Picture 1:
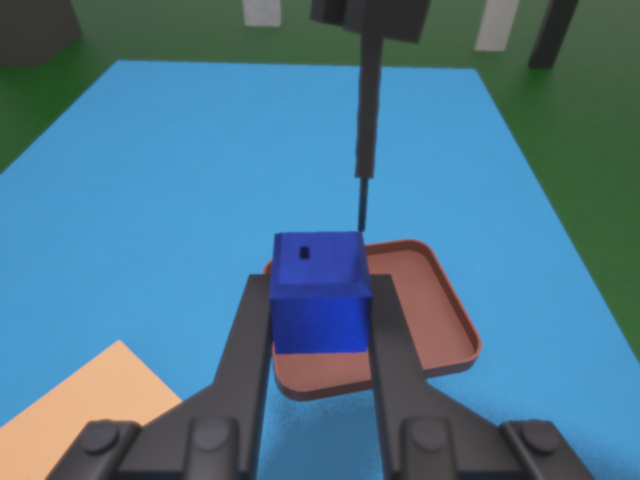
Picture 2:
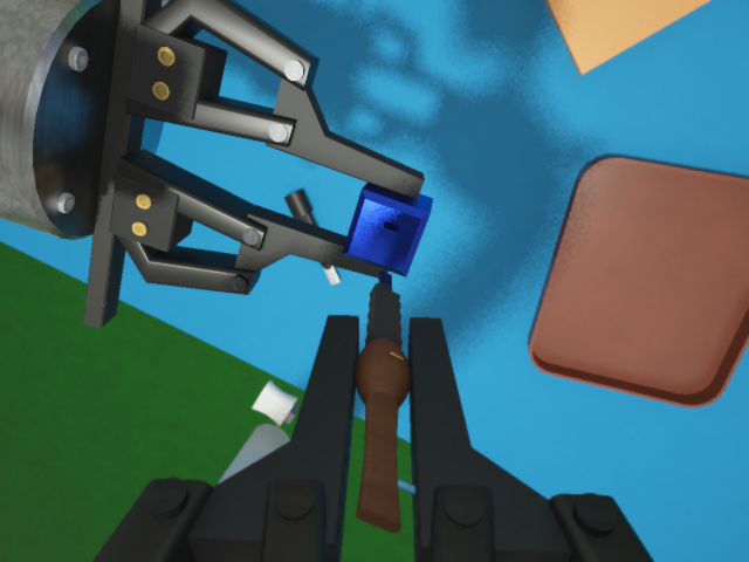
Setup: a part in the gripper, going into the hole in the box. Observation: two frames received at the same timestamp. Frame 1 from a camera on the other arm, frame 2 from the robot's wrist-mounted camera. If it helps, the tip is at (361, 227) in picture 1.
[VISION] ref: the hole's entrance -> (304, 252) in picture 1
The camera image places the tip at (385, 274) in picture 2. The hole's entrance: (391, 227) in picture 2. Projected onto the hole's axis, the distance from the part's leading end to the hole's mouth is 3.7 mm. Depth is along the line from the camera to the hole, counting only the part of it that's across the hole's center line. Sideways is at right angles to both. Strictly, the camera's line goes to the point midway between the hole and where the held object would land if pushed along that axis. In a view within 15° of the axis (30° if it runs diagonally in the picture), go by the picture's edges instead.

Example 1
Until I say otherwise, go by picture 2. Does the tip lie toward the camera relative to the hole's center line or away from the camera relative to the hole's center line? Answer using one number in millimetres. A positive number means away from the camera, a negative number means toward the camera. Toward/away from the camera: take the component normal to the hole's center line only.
11.1
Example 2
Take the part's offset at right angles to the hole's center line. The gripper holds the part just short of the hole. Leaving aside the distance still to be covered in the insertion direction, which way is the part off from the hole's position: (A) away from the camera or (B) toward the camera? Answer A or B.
A
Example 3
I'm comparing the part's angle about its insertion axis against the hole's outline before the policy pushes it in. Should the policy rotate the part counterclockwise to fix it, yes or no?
Yes.
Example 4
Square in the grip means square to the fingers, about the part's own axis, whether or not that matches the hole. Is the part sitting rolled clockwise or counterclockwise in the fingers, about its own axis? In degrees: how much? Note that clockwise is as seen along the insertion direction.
clockwise, 27 degrees
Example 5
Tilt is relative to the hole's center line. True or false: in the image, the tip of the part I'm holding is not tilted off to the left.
False
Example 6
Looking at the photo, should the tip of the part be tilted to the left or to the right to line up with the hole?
To the right.
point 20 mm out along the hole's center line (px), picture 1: (302, 160)
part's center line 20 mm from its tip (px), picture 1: (367, 126)
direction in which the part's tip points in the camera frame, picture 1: [0.00, 0.84, 0.54]
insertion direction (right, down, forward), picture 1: [0.00, 0.77, 0.64]
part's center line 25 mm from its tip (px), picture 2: (384, 321)
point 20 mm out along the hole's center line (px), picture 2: (379, 252)
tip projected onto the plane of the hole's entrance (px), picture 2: (387, 269)
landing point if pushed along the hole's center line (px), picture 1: (360, 242)
